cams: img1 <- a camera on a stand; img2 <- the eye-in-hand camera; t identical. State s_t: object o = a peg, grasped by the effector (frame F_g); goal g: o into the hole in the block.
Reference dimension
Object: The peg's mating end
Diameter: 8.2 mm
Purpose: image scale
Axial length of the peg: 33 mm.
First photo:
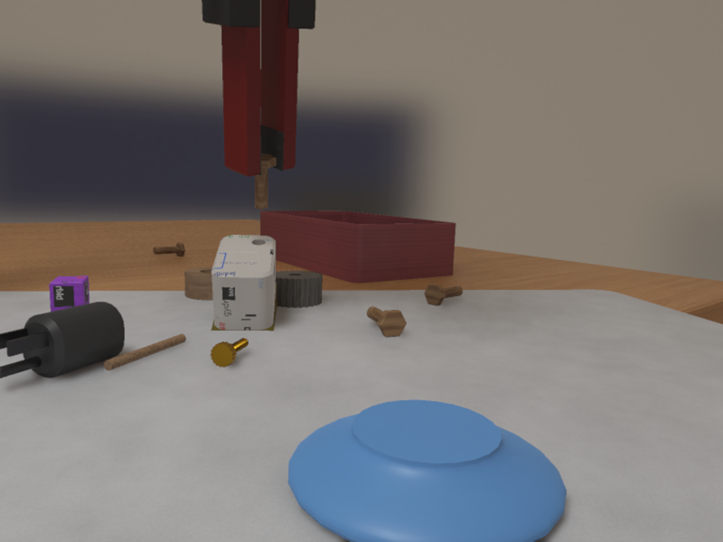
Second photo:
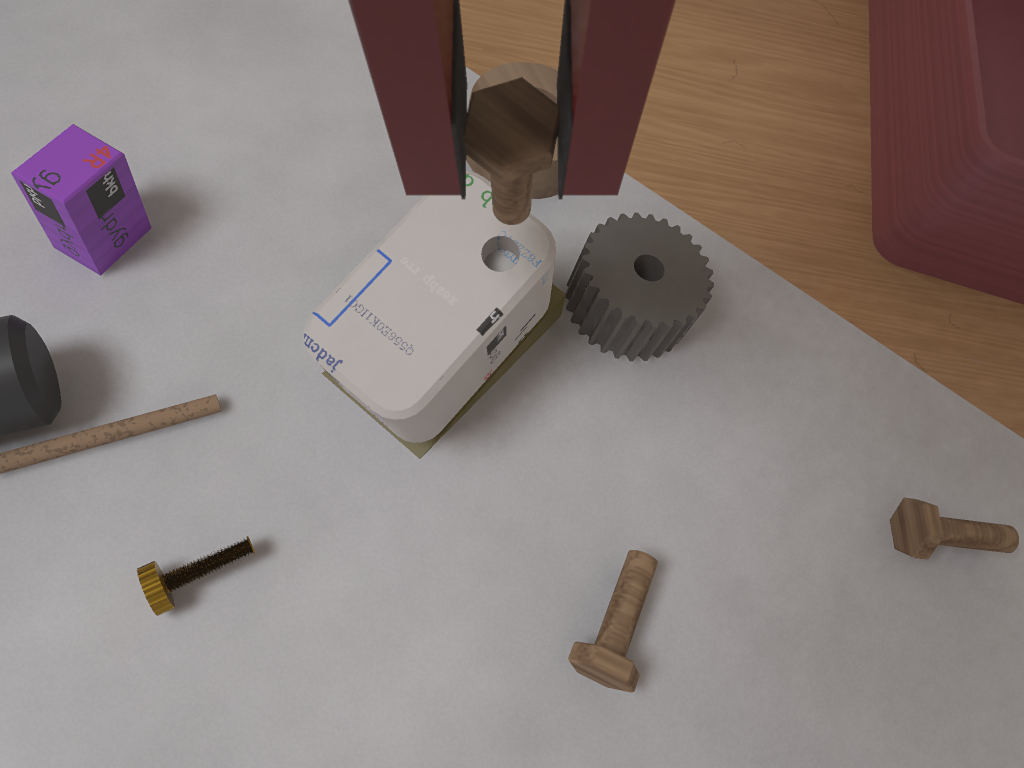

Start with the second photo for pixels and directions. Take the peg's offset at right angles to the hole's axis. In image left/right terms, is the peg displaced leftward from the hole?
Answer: No
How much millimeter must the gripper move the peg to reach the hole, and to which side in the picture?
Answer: 3 mm to the left
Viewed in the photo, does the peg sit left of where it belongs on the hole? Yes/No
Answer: No
